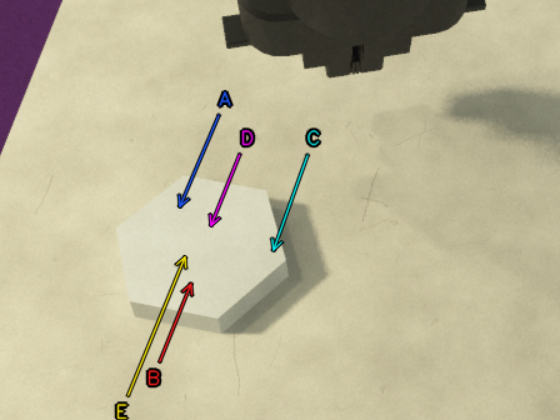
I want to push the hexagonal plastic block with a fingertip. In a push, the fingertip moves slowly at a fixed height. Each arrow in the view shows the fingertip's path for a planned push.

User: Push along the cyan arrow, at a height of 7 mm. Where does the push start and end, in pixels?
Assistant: From [307, 155] to [273, 249]

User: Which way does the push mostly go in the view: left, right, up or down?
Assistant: down

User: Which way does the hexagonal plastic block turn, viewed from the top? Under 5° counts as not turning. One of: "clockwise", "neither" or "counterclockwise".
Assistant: clockwise
